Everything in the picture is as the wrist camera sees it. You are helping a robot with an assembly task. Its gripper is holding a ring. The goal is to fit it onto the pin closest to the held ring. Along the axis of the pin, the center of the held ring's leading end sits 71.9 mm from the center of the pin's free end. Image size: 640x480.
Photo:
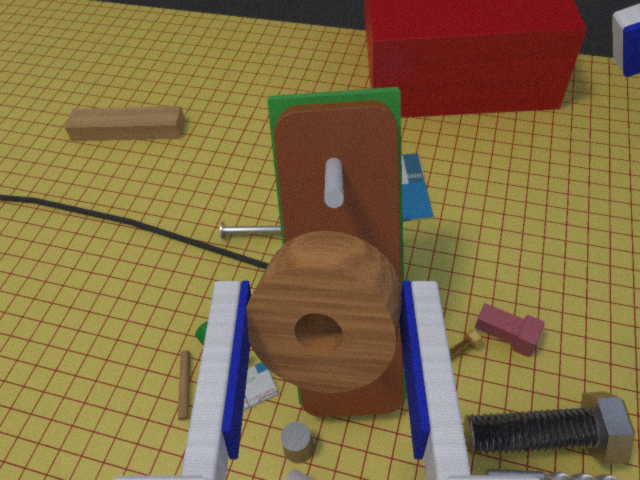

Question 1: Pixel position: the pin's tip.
(334, 198)

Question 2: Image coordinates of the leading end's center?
(332, 292)

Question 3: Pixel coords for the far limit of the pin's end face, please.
(334, 207)

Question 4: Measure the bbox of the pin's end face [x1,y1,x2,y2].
[324, 189, 343, 207]

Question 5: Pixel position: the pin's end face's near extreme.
(334, 189)

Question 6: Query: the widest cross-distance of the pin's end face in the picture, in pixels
19 px

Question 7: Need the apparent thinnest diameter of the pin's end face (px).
18 px

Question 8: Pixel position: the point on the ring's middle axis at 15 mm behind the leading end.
(320, 327)

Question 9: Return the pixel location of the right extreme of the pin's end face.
(343, 198)

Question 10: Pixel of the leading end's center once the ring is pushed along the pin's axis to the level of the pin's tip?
(332, 200)

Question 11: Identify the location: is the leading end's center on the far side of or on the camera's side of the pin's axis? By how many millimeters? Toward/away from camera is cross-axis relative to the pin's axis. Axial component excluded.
0 mm

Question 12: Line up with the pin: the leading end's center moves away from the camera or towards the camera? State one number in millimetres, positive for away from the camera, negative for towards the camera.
0

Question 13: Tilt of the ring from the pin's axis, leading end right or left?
right

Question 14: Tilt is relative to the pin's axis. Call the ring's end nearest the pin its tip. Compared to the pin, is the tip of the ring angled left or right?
Right.

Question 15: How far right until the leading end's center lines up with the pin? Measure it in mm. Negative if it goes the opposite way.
1

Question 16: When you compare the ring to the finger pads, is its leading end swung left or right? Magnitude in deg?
right, 11 degrees

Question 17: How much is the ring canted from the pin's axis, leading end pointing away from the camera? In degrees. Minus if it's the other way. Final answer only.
-6

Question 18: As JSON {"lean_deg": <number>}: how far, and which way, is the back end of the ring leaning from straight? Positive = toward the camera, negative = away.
{"lean_deg": -6}
